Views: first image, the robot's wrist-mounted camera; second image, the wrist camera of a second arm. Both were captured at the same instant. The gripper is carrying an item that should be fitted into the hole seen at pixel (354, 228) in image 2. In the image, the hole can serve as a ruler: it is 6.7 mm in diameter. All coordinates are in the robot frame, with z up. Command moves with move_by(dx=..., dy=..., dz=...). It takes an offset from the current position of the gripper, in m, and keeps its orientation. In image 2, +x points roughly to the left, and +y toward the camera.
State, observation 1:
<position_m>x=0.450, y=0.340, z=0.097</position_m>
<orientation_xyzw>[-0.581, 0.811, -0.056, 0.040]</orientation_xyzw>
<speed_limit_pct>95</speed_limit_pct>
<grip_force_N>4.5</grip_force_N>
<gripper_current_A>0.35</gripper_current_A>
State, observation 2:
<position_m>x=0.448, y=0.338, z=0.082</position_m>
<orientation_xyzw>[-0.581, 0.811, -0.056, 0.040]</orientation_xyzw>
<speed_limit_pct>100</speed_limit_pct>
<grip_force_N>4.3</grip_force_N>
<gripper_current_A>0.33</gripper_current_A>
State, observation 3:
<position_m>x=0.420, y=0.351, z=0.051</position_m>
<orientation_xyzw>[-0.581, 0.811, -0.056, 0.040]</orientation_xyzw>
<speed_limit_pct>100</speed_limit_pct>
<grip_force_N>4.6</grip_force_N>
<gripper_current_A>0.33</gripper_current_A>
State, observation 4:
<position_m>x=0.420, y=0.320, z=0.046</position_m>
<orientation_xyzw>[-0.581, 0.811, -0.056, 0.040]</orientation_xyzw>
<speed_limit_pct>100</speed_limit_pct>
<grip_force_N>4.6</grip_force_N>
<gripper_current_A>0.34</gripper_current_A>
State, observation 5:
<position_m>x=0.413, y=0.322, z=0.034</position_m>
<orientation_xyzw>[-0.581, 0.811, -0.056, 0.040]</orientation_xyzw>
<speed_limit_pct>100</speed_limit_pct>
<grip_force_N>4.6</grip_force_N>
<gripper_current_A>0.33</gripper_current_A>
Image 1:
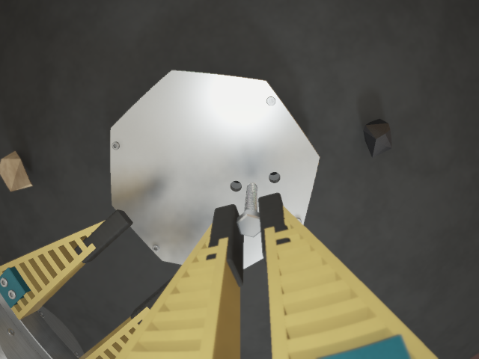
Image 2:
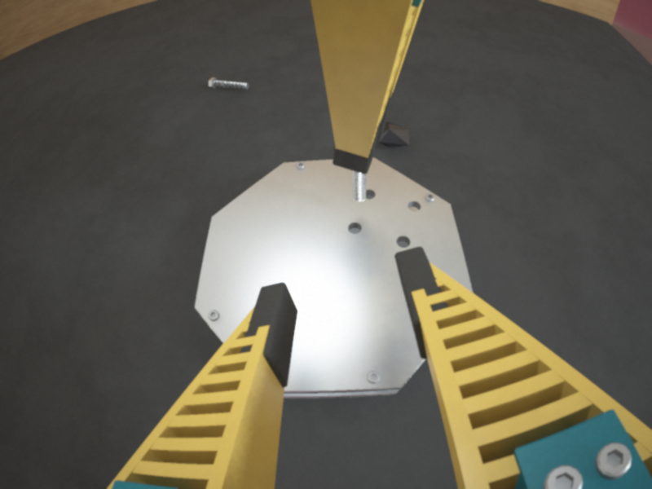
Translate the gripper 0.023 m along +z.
move_by(dx=0.000, dy=0.000, dz=0.023)
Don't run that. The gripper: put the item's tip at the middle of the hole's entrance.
move_by(dx=0.003, dy=0.010, dz=-0.011)
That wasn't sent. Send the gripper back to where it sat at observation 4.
move_by(dx=0.007, dy=-0.002, dz=0.012)
